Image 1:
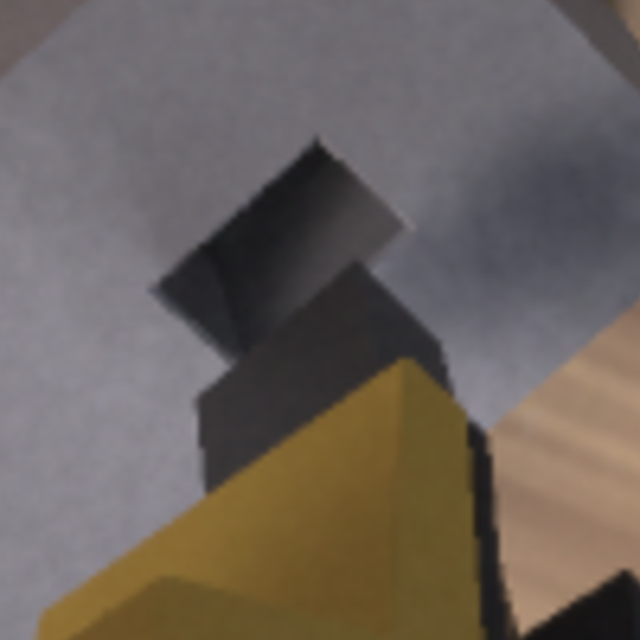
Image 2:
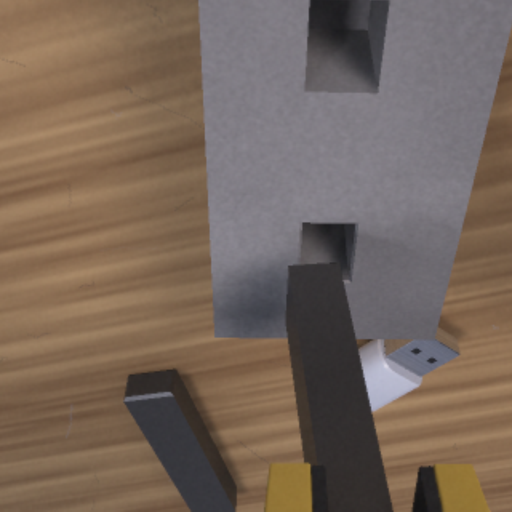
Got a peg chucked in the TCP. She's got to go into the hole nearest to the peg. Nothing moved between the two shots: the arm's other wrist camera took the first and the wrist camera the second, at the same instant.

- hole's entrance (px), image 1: (282, 259)
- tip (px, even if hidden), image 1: (317, 365)
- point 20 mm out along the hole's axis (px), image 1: (339, 424)
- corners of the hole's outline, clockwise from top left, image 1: (156, 290), (319, 142), (409, 229), (247, 372)
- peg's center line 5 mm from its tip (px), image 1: (323, 403)
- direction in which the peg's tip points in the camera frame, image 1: [-0.06, -0.42, 0.91]
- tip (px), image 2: (311, 289)
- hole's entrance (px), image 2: (326, 254)
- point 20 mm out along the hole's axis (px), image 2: (333, 369)
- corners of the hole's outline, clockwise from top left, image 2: (302, 224), (355, 225), (349, 281), (299, 281)
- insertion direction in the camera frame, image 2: [-0.01, -0.63, 0.78]
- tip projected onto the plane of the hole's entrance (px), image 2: (309, 247)
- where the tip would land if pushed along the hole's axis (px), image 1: (295, 303)

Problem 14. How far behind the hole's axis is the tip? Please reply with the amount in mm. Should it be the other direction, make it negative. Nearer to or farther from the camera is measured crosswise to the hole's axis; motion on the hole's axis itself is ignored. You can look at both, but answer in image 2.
-1.6

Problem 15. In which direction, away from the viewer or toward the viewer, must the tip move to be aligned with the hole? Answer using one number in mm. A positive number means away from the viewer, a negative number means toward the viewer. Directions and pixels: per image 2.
+1.6

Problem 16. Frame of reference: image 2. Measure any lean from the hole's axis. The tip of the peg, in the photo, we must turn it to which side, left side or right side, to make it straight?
right

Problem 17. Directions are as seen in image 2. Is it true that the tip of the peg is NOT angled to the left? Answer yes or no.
no
